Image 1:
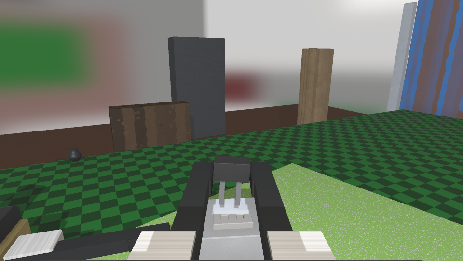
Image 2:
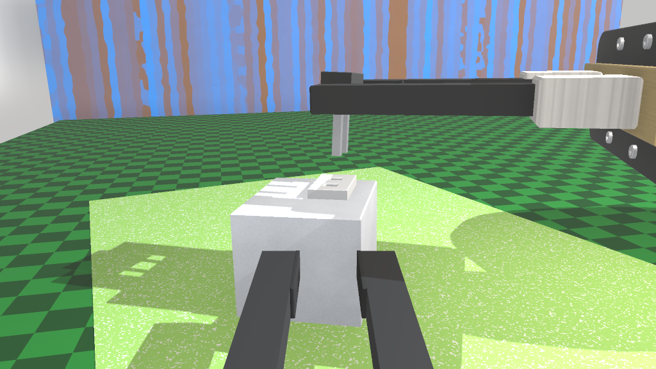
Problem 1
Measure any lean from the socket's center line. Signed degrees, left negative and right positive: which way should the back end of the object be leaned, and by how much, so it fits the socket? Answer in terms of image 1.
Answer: -3°
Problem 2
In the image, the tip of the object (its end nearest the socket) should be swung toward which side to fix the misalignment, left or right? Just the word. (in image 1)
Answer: right
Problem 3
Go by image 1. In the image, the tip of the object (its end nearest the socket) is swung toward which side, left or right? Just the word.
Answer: left
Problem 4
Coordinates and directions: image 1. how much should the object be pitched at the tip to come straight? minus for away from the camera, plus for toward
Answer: +2°
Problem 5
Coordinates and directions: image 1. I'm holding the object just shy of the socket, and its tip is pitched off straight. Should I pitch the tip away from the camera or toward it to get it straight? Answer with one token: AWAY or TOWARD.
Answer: TOWARD
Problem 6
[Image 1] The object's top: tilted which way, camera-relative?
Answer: Toward the camera.
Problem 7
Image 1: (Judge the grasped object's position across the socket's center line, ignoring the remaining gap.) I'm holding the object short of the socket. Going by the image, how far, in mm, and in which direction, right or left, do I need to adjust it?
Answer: 2.3 mm, right
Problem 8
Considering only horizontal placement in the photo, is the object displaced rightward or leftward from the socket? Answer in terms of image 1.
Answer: It's displaced leftward.
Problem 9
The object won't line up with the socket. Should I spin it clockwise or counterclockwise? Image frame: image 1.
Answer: Spin it 4° counterclockwise.
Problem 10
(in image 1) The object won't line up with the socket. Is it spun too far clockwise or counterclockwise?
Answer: It's spun 4° too far clockwise.
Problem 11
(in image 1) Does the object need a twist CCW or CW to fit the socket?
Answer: It needs a 4° twist CCW.
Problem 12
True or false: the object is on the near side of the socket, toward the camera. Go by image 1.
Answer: True
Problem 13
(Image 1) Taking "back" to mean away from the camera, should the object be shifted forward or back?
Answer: back
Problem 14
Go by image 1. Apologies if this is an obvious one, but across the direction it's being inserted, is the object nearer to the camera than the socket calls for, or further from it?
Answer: nearer
